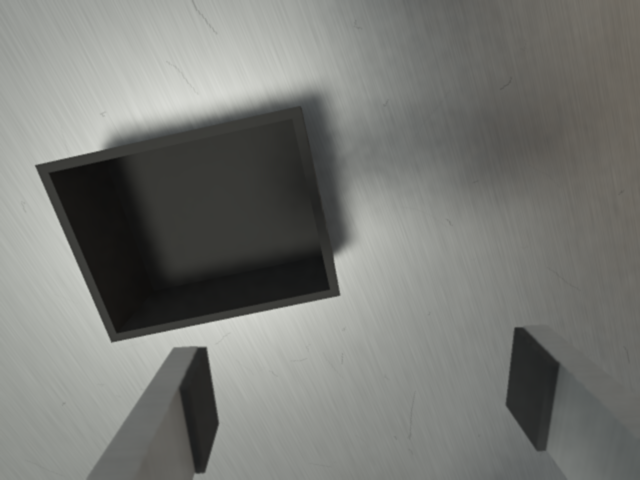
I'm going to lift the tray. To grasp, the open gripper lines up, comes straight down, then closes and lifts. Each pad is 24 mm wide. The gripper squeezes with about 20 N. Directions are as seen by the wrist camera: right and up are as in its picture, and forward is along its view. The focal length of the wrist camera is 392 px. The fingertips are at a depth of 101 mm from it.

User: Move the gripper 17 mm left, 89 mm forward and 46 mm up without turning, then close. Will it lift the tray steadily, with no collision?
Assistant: Yes.
